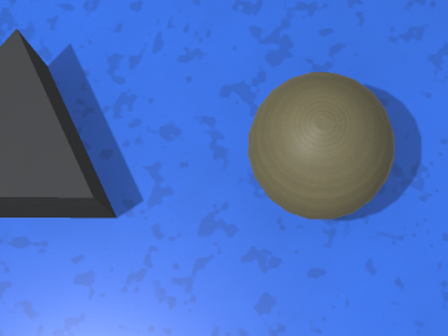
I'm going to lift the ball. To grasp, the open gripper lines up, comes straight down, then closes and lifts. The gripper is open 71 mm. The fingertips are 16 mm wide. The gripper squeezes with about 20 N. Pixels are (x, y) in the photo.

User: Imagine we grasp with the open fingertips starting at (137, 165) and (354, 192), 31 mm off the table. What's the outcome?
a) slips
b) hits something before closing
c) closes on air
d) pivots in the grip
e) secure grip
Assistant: b
